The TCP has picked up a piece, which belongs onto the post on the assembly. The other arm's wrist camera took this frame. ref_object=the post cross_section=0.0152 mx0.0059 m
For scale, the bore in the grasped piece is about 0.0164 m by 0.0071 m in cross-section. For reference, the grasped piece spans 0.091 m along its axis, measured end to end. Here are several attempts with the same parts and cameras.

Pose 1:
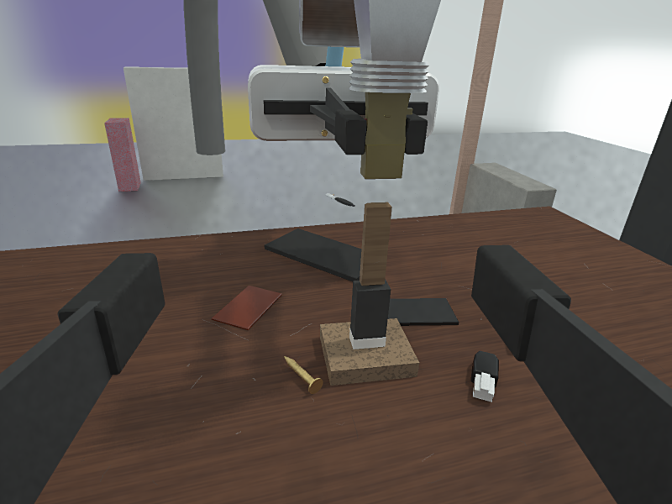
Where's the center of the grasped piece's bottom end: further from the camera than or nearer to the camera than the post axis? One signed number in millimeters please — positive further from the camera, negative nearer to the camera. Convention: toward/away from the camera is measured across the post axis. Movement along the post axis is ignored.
0.0

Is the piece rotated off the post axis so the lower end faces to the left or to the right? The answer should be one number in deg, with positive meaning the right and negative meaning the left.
0

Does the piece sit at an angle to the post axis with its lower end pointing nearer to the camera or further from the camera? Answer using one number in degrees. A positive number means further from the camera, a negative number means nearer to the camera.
0

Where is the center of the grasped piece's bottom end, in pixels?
(380, 175)

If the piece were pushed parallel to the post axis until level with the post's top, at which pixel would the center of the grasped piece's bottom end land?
(378, 203)

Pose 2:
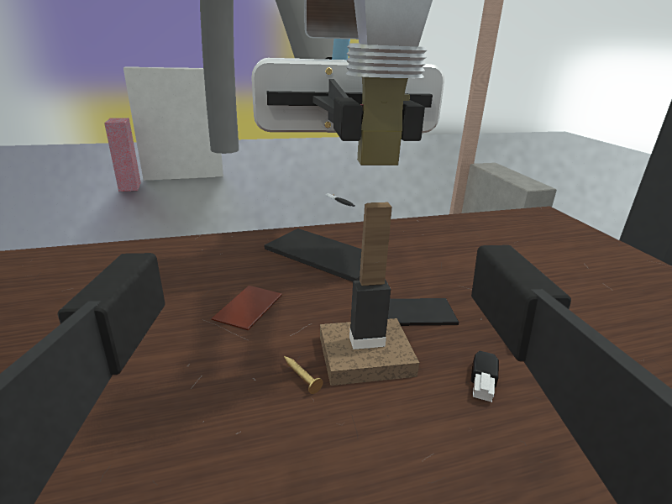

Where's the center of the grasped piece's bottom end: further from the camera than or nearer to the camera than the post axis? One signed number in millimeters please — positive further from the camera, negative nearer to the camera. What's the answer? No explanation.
2.4

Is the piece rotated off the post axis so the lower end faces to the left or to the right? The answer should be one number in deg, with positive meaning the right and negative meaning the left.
0

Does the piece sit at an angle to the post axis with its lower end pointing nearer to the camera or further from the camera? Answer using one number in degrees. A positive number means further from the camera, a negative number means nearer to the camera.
1

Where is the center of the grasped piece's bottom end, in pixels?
(377, 162)

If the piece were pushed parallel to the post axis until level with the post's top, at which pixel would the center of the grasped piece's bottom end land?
(374, 201)

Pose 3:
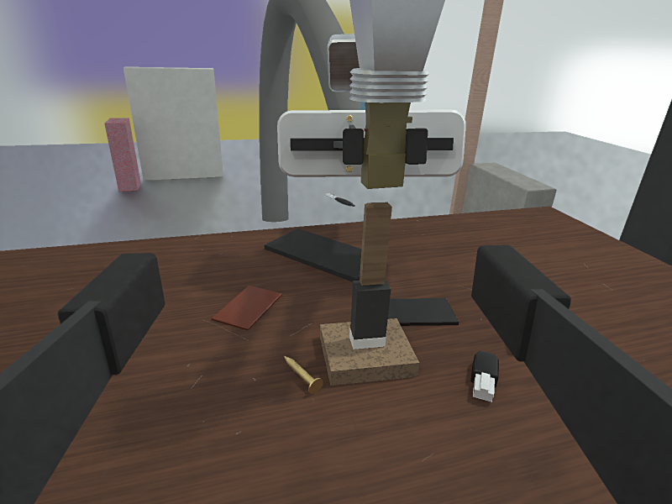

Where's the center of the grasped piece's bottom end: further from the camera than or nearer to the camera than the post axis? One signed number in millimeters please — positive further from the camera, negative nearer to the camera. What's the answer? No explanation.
-3.1

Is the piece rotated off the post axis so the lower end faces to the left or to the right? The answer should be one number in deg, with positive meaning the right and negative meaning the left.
1

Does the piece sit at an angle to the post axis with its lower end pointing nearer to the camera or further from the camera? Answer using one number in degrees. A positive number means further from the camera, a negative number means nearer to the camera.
0

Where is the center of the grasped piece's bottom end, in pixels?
(381, 184)

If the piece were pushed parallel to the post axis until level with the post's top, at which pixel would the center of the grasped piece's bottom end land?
(379, 205)

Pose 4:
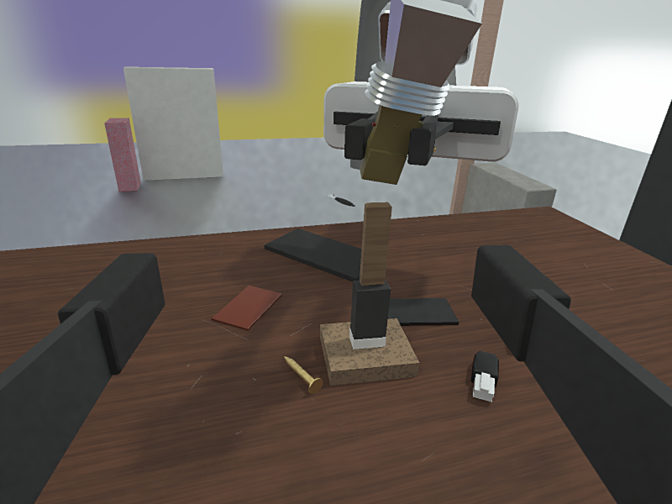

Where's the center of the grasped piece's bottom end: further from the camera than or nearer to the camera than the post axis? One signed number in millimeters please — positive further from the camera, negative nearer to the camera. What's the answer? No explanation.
6.5

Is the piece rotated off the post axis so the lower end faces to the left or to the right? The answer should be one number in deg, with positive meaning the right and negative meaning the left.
-12

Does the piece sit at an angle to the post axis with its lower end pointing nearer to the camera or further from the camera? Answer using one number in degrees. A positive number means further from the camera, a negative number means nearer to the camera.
13

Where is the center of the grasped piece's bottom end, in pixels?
(378, 176)

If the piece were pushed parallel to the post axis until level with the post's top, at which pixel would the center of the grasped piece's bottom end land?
(376, 199)
